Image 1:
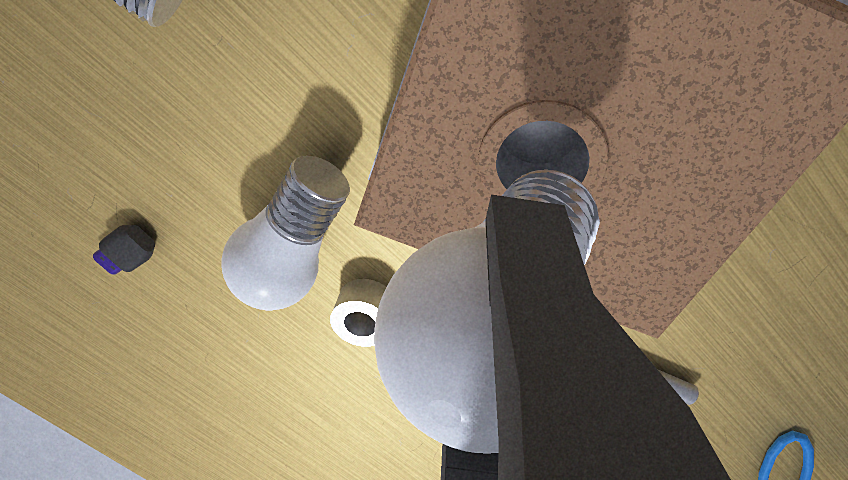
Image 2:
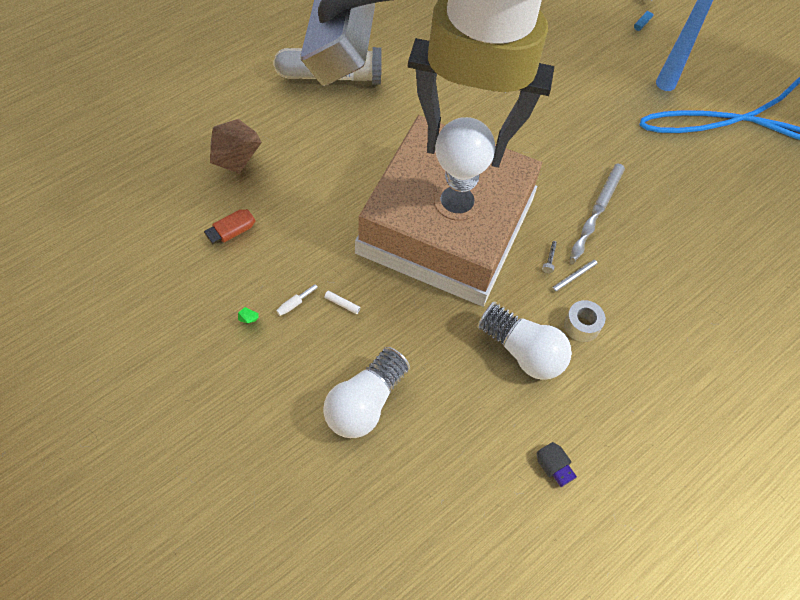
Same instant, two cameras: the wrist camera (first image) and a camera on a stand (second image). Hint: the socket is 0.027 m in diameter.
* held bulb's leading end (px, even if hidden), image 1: [549, 213]
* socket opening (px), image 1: [542, 163]
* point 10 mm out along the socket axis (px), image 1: [542, 180]
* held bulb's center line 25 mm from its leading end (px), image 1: [523, 262]
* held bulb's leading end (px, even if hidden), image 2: [462, 177]
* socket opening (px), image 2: [457, 199]
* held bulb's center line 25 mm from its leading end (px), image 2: [463, 163]
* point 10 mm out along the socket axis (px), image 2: [459, 191]
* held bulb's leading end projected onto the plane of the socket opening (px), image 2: [457, 198]
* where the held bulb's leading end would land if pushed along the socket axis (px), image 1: [546, 164]
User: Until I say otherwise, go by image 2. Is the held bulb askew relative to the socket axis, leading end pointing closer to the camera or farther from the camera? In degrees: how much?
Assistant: 15.7° farther
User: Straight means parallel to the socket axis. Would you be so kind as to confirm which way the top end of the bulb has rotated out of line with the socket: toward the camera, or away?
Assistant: Toward
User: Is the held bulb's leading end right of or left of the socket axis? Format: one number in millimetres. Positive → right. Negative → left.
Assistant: 0
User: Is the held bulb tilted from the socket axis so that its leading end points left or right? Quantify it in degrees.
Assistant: 1.9° right
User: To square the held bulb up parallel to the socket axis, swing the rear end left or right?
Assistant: right
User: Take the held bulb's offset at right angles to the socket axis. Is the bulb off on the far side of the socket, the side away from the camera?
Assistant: Yes
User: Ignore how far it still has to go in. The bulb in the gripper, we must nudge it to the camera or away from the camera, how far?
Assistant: To the camera, 1 mm.
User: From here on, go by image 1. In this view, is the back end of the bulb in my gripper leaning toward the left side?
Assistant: Yes
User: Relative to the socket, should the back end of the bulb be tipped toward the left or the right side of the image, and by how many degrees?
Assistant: Toward the right side, 14.6 degrees
